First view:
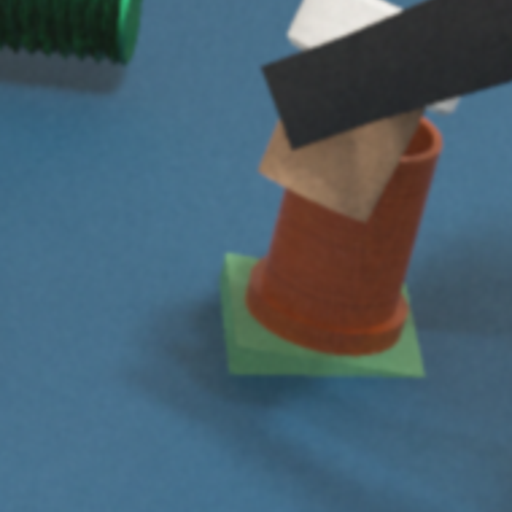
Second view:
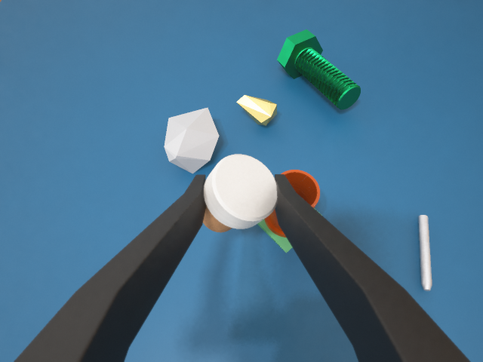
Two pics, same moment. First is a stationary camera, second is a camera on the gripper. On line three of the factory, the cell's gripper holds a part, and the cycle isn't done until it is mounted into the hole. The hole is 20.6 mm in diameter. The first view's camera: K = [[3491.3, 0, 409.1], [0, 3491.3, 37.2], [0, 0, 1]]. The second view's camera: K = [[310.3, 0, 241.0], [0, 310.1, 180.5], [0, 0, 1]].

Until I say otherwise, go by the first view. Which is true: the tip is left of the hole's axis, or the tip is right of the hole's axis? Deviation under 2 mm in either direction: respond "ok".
left
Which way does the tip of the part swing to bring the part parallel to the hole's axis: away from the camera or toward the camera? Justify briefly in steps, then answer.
If it were straight, the part would be seen about 64° from end-on
It's seen about 86° from end-on
Its tail end leans 86 - 64 = 22° away from the camera, so its tip points toward the camera
Final answer: away
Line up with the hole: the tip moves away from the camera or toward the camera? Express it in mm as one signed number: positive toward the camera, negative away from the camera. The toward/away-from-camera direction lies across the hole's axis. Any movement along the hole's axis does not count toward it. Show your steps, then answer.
The first view: tip at (312, 195), hole at (374, 126)
The second view: tip at (218, 213), hole at (296, 190)
Let g be the gap along the axis, d the offset away from the first view's camera, and s the offset to the right in the first view
s ≈ -6.7 mm
In the first view it looks -12.7 mm out along the axis: 0.91 g + 0.41 d = -12.7
In the second view it looks -29.4 mm across the axis (right is positive): 0.61 d + 0.79 s = -29.4
Solving: g = 3.8 mm, d = -39.5 mm
Final answer: -39.5
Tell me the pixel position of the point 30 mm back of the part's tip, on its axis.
(395, 20)
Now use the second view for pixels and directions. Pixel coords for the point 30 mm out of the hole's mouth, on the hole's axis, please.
(308, 159)
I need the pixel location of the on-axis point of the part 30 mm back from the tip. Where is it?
(245, 186)
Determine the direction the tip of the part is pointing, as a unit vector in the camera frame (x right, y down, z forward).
[-0.41, 0.42, 0.81]
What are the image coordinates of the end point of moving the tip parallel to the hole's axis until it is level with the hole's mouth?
(219, 216)
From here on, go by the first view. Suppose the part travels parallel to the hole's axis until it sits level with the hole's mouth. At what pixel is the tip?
(306, 218)
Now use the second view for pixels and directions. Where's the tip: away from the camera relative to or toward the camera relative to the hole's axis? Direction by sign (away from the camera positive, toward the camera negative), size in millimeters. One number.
-18.8
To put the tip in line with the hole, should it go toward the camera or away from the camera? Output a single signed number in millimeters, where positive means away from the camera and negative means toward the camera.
18.8
